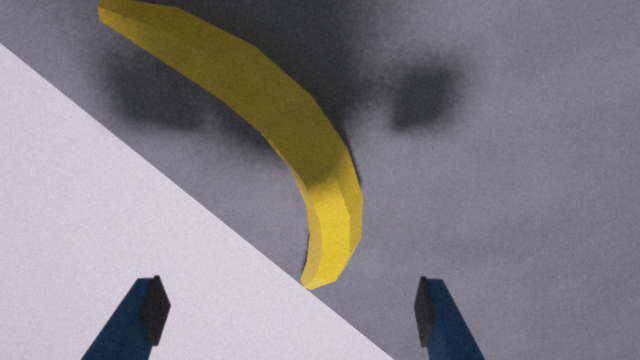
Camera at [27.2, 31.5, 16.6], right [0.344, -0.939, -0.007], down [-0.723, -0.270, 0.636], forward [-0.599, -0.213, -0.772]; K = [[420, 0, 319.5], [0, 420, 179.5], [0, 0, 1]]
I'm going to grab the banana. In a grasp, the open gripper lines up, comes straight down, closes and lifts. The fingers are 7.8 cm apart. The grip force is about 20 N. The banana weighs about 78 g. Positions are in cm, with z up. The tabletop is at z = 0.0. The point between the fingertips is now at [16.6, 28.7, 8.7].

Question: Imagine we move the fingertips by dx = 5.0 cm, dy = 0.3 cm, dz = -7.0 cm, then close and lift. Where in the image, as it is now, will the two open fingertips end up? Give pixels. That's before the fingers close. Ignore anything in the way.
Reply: [230, 51] and [443, 51]

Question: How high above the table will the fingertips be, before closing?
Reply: 1.7 cm

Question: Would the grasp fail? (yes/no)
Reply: yes

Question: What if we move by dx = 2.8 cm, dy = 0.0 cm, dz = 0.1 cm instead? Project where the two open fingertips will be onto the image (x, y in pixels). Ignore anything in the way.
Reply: [178, 235] and [467, 236]

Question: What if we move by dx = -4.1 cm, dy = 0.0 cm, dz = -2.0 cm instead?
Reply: [167, 306] and [359, 306]
